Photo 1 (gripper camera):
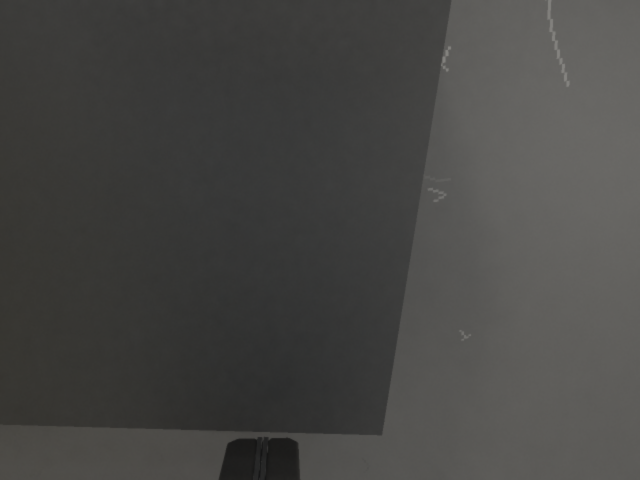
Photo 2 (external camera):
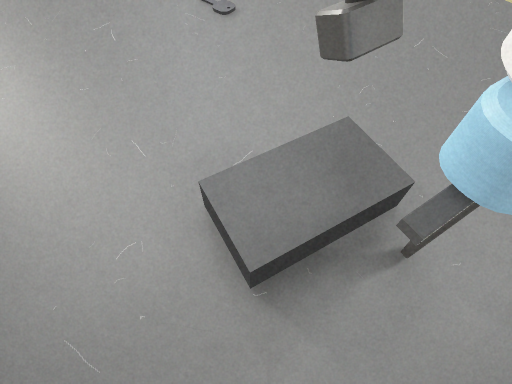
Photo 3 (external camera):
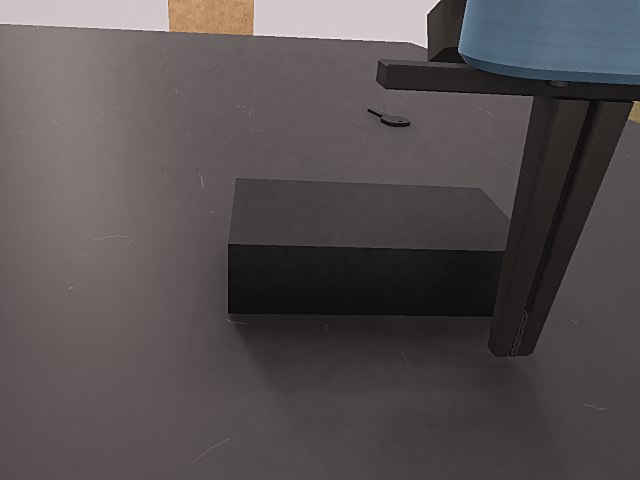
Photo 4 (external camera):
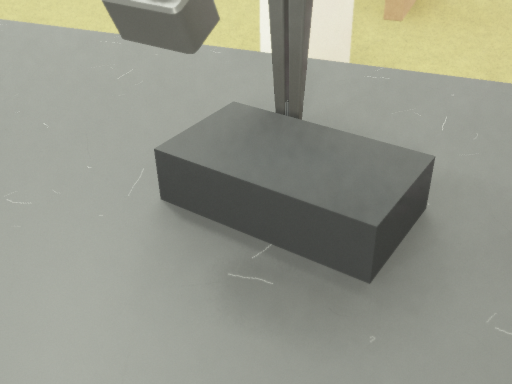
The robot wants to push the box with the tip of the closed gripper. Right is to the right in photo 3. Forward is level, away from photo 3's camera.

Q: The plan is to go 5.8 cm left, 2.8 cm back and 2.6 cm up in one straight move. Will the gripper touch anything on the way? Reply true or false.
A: false
